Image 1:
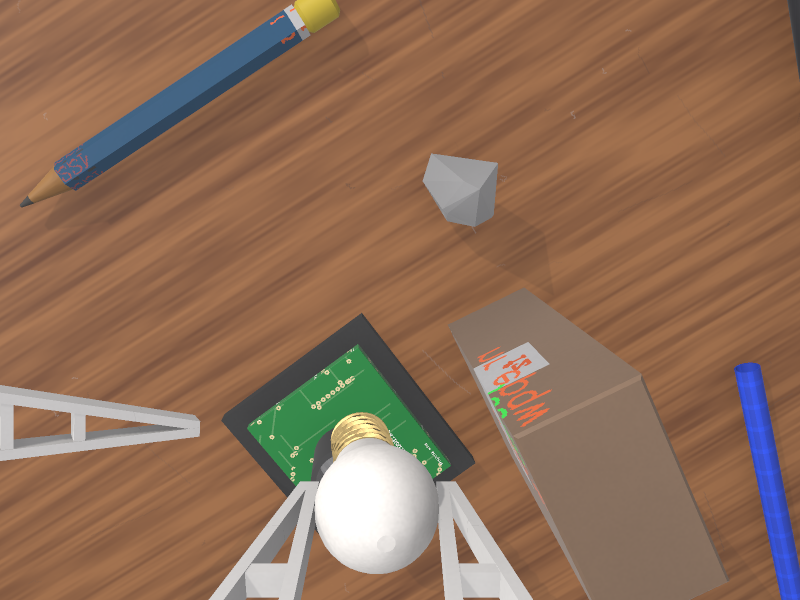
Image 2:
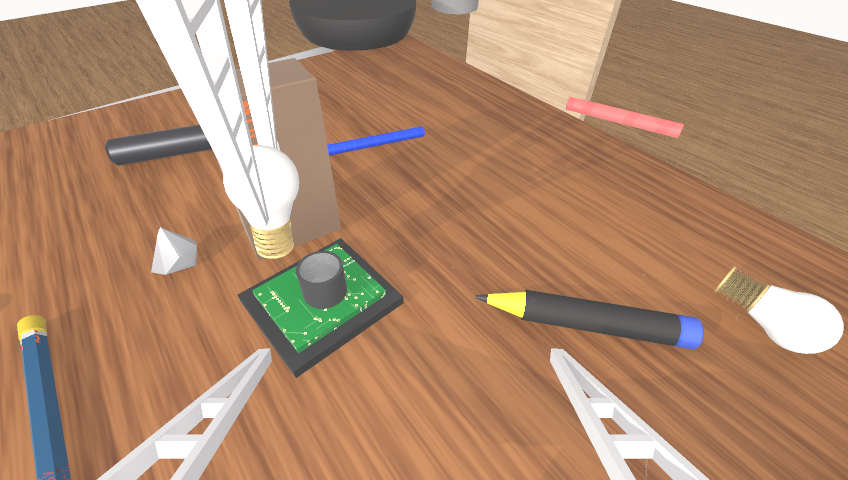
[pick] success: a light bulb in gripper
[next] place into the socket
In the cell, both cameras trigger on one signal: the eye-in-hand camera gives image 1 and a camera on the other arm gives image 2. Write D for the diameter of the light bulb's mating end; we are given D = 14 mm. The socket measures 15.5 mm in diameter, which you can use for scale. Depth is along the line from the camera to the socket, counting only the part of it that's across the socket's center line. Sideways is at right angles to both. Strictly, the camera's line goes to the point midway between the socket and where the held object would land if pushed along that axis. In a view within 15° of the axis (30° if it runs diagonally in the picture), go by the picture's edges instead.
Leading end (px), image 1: [359, 438]
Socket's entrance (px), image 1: [347, 482]
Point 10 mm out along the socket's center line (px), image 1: [347, 501]
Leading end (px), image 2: [275, 247]
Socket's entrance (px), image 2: [319, 267]
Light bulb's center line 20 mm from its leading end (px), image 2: [266, 203]
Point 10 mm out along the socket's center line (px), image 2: [315, 249]
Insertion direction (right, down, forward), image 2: [-0.02, 0.71, 0.70]
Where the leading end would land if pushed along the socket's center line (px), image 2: [280, 263]
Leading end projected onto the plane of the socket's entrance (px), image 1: [359, 423]
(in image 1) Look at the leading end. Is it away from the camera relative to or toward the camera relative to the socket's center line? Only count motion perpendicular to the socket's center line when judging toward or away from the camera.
Toward
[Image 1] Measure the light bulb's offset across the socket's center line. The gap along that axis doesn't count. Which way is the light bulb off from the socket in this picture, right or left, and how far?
Right, 3.0 mm
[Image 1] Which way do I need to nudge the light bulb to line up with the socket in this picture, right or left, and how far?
Left, 3.0 mm
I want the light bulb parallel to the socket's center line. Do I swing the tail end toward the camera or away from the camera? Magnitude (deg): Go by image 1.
4° toward
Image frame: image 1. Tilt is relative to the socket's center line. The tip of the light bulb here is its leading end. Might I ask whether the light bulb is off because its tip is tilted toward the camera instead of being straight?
Yes
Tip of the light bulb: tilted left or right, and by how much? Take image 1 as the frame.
Left by 6°
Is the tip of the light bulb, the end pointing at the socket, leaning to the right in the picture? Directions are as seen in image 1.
No
